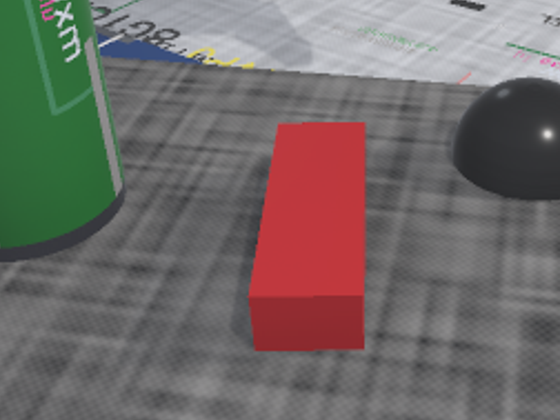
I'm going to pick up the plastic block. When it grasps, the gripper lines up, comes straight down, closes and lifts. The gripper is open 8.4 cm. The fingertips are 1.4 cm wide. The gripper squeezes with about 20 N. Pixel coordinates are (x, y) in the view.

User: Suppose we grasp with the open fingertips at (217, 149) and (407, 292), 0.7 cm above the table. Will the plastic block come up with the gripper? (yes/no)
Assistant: yes
